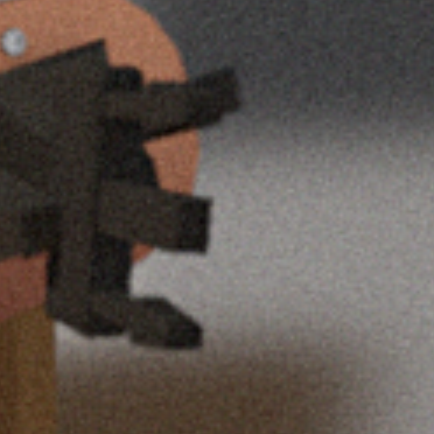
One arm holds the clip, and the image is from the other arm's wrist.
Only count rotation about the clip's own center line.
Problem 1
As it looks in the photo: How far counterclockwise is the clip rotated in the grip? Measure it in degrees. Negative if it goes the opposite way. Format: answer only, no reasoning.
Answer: -20
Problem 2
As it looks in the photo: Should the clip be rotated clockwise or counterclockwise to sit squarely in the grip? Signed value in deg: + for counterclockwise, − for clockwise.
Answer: 20
